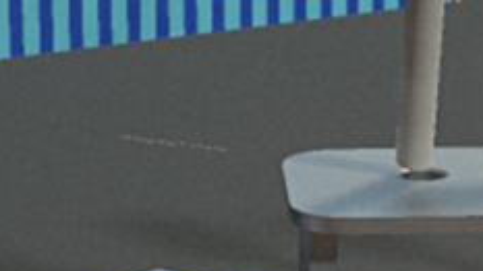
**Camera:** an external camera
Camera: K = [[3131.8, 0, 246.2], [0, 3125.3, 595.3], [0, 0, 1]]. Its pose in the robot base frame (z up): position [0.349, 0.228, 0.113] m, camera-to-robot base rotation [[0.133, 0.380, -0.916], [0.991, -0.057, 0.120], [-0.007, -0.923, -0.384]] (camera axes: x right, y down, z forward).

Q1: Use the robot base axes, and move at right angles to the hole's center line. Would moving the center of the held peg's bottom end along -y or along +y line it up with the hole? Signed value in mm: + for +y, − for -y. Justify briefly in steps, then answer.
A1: Move right ≈ 1.0 mm, along [0.19, 0.98, 0.00]
Move to the far side ≈ 0.9 mm, along [-0.98, 0.19, 0.00]
y: 1.0 × 0.98 + 0.9 × 0.19 = 1.2 mm
So: +1.2

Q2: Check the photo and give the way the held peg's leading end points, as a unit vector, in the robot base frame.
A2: [-0.31, 0.01, -0.95]

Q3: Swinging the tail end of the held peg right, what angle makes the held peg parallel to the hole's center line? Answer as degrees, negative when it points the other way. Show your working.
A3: Leading end at (413, 160)
10 mm back along its center line: (419, 83)
If it were straight, that would be at (414, 72)
The difference has a component of 4.5 px right
At about 9.13 px/mm, that's 4.5 / 9.13 = 0.5 mm
Its tail end leans asin(0.5 / 10) = 3° that way, so its leading end points left
So: -3

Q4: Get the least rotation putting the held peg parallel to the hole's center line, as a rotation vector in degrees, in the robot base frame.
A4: [-1, -18, 0]

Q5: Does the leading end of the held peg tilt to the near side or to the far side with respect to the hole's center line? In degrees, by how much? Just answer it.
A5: Far side, 18°

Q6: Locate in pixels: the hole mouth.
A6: (422, 173)

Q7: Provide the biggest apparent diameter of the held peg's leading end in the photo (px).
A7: 37 px

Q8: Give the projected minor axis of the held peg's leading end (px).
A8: 20 px

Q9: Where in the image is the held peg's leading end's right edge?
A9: (431, 161)

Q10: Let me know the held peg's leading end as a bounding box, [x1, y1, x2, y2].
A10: [395, 151, 431, 170]

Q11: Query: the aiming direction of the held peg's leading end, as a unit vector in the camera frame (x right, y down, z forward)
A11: [-0.03, 0.76, 0.65]

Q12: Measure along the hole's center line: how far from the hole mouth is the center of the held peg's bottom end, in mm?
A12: 1.7 mm

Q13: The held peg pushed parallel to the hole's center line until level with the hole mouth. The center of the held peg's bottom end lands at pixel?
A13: (413, 175)
